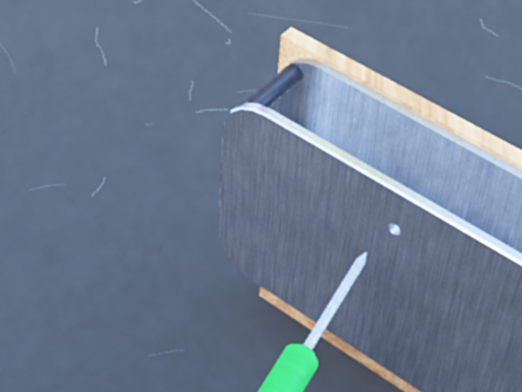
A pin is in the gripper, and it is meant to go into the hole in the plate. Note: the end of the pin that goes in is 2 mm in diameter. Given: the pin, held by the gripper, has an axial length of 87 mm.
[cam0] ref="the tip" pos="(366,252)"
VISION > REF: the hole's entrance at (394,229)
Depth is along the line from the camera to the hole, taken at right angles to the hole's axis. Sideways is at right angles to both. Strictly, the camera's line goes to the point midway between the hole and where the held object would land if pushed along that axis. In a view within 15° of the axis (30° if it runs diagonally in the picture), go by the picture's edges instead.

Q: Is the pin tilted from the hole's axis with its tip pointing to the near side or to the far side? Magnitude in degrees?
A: 4.6° to the far side

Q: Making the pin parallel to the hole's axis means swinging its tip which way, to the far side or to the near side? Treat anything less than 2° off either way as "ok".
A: Near side

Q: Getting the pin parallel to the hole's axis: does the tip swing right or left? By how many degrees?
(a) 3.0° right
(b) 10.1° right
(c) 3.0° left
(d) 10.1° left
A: b

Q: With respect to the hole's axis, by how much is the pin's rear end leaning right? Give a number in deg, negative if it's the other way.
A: 10.1

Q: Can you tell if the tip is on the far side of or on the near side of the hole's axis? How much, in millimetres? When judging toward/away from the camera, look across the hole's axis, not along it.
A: 2.0 mm to the near side

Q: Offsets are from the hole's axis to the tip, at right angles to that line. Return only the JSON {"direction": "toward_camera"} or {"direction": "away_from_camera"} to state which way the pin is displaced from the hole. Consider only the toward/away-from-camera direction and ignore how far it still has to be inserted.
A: {"direction": "toward_camera"}
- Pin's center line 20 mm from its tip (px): (328,314)
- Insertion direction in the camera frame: [0.66, -0.52, 0.54]
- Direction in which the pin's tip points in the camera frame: [0.50, -0.59, 0.63]
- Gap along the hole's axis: 11.7 mm
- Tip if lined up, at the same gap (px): (364,258)
